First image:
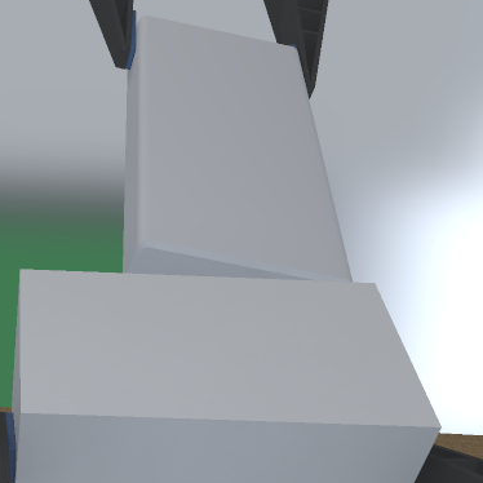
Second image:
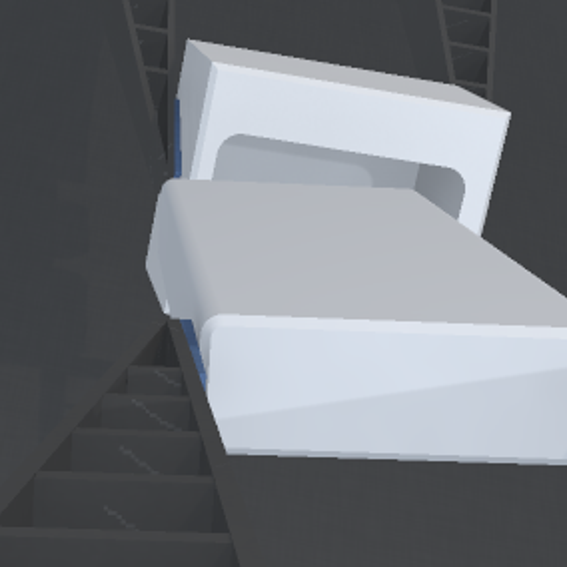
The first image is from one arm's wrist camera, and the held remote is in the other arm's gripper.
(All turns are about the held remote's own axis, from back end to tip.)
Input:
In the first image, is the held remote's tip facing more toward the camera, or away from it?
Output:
toward
